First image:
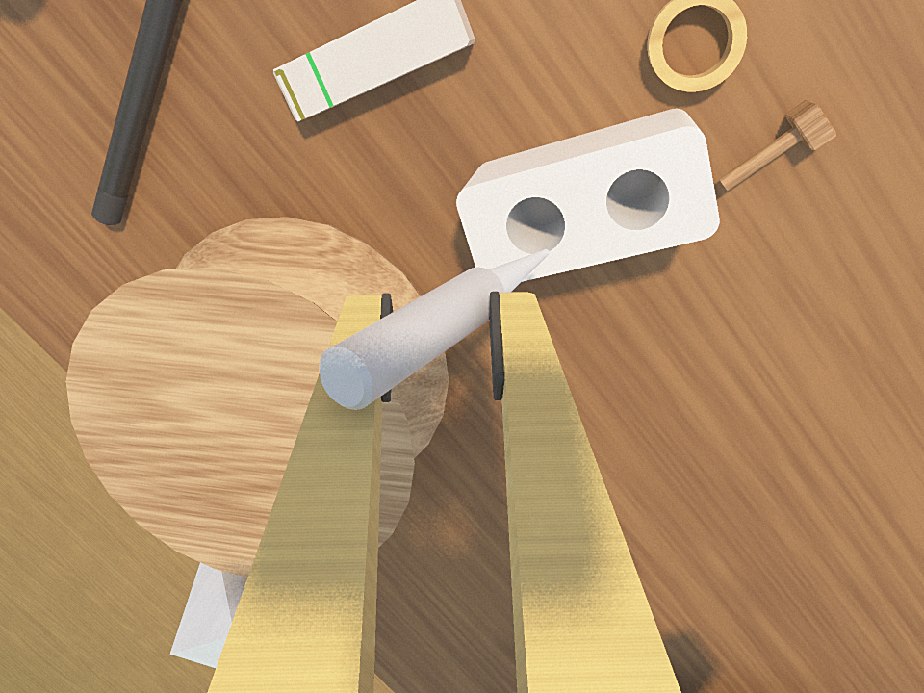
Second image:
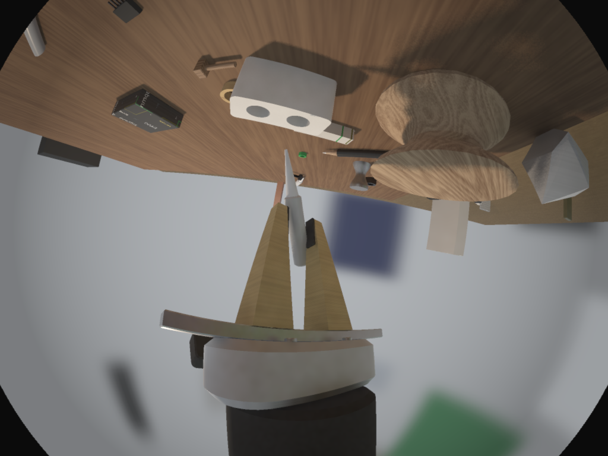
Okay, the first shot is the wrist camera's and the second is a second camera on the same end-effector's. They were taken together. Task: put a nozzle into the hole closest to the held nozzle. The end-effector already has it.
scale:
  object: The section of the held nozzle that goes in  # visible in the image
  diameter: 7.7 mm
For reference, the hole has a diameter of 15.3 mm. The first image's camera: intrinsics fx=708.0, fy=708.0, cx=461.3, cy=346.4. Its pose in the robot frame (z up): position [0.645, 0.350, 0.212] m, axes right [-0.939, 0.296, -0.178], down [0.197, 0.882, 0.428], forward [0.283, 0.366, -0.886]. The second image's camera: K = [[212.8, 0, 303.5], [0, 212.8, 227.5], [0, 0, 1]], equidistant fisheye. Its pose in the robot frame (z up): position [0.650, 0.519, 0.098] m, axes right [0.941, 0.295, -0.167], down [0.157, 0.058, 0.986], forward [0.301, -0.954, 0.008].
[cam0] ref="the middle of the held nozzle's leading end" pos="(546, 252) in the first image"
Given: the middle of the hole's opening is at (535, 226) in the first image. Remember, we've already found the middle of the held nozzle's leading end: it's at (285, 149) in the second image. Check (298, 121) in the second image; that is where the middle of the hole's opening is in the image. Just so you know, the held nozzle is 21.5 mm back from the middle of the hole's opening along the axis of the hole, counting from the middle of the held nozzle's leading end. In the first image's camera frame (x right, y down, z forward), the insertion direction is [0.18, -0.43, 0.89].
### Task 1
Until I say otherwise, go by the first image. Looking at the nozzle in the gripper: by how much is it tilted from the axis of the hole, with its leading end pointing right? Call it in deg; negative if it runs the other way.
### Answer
21
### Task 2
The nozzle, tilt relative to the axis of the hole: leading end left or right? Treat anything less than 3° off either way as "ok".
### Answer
right
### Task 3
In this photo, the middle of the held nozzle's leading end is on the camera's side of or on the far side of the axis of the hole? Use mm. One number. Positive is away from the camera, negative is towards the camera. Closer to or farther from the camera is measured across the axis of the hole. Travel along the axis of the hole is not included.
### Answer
-1
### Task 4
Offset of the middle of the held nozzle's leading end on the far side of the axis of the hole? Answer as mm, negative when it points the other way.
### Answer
-1
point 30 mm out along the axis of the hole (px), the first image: (523, 263)
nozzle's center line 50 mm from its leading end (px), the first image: (425, 328)
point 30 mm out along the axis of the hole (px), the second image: (289, 164)
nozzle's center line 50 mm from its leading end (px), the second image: (297, 230)
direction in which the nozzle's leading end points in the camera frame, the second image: [-0.13, -0.97, -0.21]
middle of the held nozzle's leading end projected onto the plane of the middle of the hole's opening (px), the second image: (292, 119)
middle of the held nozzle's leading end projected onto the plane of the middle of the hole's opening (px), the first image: (552, 226)
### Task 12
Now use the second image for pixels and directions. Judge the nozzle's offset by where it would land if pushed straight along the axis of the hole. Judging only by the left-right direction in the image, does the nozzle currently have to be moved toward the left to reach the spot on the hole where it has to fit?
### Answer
No
